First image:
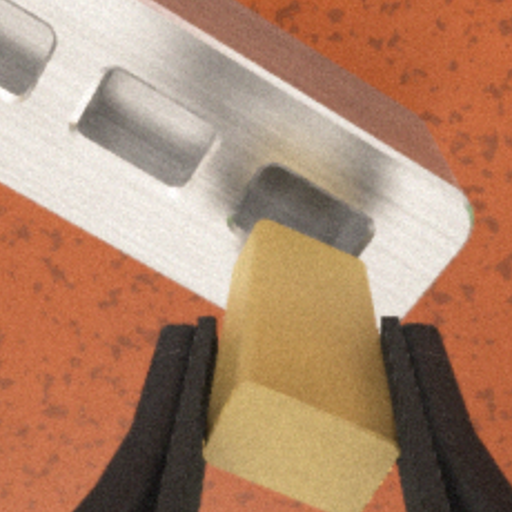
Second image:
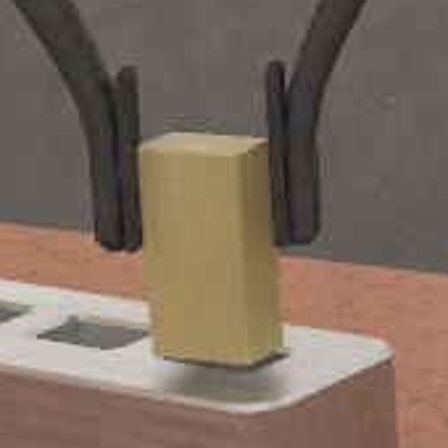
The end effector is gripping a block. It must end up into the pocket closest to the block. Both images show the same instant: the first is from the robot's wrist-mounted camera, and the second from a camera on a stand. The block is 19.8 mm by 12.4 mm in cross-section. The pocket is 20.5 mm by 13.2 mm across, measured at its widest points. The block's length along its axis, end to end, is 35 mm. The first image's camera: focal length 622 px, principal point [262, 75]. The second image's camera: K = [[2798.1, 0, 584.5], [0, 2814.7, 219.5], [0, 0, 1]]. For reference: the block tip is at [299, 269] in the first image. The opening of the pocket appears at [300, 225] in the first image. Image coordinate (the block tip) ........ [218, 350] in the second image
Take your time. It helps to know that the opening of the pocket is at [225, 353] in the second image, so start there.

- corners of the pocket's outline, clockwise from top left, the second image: [153, 356], [203, 335], [297, 350], [248, 372]
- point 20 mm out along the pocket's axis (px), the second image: [216, 238]
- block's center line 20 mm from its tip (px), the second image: [209, 233]
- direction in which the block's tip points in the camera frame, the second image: [0.04, 0.97, 0.25]
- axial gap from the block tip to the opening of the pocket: 2.6 mm
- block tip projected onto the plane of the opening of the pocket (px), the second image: [219, 364]
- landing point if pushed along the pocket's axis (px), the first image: [299, 260]

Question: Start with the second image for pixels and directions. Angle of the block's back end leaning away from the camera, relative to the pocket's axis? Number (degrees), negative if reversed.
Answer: 0

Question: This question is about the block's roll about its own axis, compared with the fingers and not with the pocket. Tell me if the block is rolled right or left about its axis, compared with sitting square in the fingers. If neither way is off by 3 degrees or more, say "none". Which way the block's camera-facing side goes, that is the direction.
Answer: left

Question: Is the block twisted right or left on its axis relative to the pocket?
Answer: right

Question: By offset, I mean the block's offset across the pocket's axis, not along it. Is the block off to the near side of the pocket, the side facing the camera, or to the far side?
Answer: near

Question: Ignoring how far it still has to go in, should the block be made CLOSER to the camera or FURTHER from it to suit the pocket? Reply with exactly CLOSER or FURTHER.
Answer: FURTHER

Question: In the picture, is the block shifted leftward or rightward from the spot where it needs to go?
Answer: It's shifted leftward.

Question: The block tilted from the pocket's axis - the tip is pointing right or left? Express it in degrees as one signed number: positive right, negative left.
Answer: 0
